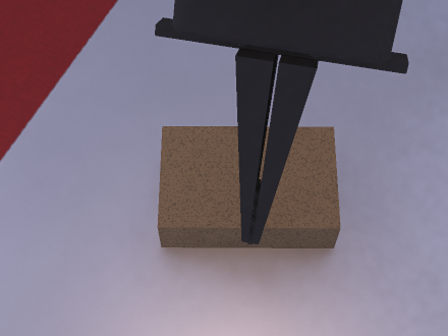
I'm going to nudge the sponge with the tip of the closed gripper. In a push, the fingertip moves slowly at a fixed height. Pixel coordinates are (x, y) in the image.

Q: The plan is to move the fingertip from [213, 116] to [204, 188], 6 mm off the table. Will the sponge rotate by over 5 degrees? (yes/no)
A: yes
